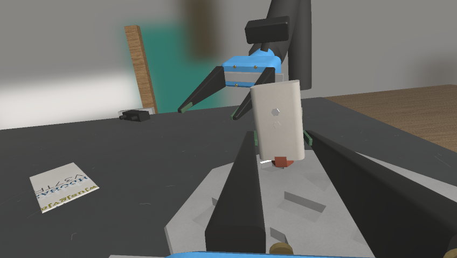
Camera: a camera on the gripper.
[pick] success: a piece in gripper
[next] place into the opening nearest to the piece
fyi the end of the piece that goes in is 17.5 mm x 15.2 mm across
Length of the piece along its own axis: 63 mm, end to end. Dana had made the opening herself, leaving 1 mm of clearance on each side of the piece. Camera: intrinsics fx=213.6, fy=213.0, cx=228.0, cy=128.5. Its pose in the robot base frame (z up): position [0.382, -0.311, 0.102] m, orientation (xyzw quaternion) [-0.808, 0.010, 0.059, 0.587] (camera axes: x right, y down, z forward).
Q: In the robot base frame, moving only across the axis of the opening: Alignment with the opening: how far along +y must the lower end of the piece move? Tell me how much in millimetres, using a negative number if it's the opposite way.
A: 1.0
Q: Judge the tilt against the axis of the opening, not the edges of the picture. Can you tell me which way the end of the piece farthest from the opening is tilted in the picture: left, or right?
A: Left
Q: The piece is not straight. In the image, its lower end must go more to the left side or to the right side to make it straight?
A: left
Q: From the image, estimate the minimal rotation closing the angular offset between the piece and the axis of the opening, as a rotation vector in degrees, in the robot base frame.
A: [0, 4, 0]
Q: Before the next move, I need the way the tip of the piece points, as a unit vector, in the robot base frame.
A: [0.06, -0.01, -1.00]
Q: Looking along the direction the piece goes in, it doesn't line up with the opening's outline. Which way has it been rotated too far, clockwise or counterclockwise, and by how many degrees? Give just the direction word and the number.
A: counterclockwise 22.6
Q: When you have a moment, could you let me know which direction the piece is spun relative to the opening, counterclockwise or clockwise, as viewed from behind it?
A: Counterclockwise
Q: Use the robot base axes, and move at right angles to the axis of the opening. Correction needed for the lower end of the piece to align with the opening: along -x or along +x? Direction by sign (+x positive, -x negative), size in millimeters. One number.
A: -8.6
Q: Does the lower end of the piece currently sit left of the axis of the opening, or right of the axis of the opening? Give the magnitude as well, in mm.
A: right, 8.7 mm
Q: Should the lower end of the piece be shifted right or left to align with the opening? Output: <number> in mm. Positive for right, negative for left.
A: -8.7
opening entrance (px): (271, 165)
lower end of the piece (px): (282, 162)
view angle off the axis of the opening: 61.9 degrees
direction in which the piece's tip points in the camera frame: [0.17, 0.94, 0.29]
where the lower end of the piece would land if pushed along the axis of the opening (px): (282, 165)
